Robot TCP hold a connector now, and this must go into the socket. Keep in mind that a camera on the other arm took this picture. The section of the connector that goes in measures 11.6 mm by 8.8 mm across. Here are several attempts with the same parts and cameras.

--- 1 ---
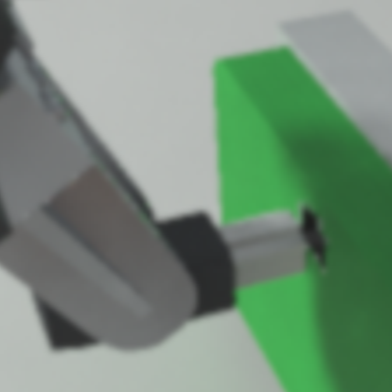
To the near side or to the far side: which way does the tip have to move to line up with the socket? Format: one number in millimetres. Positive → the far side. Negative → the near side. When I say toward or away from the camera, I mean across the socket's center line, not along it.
0.0
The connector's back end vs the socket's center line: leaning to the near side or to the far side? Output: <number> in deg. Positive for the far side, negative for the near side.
0
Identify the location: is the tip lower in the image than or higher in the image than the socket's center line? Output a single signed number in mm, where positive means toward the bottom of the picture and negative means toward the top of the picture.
0.0
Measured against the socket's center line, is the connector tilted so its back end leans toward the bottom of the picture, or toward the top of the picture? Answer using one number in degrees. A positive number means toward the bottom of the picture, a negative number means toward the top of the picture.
0

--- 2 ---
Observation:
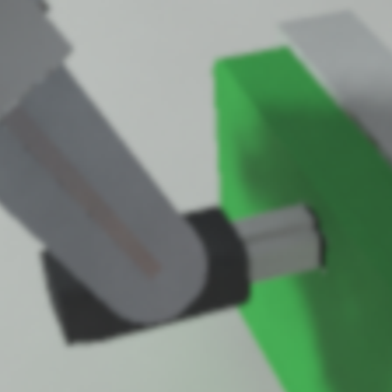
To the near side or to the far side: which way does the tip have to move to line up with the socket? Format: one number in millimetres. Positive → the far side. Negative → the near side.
0.0
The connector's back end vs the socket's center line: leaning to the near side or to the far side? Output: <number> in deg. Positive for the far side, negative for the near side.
0
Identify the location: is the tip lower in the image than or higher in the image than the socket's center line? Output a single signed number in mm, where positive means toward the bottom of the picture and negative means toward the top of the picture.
-0.3
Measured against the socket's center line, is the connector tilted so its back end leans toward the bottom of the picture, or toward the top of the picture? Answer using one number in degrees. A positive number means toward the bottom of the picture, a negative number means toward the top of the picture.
0

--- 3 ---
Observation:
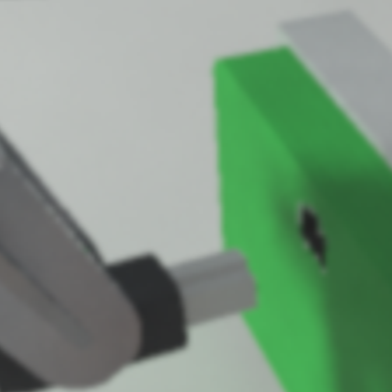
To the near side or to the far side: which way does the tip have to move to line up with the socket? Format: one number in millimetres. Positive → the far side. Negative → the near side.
0.6
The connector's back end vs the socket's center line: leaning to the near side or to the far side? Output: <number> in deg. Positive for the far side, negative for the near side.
-2
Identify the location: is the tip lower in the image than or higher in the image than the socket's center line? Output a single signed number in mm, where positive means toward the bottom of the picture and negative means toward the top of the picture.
4.6
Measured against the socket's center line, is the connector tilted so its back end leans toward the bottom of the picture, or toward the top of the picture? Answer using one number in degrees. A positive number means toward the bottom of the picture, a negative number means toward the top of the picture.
1

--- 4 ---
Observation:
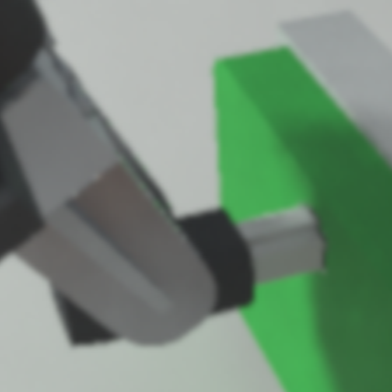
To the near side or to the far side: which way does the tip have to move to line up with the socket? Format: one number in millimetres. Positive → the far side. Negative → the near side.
-0.1
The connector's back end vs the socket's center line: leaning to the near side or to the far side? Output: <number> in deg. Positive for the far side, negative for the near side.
0
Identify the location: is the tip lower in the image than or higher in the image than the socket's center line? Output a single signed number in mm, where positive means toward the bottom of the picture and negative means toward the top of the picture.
0.2
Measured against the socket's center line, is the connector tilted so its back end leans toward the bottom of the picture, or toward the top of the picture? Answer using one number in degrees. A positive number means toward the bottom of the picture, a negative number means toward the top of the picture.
0

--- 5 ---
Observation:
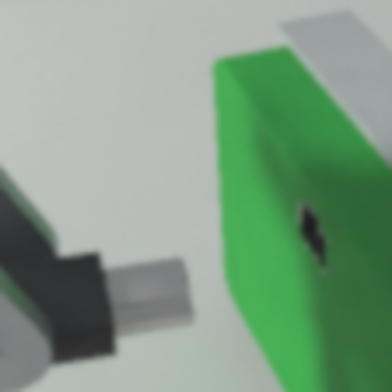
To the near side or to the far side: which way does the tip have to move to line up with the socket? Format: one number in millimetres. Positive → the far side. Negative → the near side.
-3.3
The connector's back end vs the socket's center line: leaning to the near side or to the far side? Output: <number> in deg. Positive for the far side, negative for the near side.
7
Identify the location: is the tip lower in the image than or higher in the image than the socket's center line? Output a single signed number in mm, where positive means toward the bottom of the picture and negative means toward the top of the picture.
4.3
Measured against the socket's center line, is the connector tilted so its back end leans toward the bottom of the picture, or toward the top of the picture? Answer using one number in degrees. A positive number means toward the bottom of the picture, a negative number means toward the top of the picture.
-5

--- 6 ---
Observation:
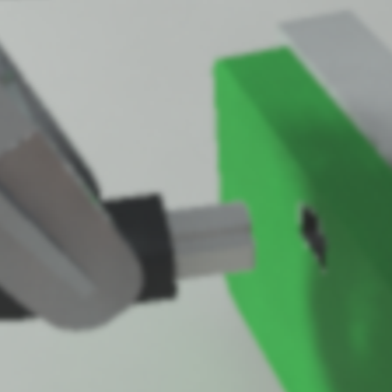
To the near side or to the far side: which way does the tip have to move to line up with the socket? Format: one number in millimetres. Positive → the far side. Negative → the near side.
1.8
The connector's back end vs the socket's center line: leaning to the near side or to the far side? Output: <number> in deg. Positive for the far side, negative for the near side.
7
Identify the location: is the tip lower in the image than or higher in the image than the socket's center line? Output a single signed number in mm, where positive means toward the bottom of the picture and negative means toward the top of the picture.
-3.1
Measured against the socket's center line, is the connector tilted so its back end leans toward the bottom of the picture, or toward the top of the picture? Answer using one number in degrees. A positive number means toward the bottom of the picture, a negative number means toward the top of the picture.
-6

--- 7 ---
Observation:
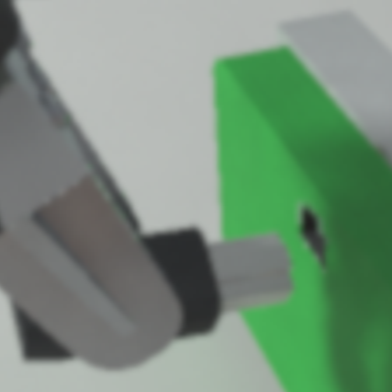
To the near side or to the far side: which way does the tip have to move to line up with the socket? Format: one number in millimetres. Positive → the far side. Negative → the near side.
3.4
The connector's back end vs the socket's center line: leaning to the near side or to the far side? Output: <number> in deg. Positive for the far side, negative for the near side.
-2
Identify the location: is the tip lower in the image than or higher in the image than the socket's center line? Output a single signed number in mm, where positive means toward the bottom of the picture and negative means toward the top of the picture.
4.2
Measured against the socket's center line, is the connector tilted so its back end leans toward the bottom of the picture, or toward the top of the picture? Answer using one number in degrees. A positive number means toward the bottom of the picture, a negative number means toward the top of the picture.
-4
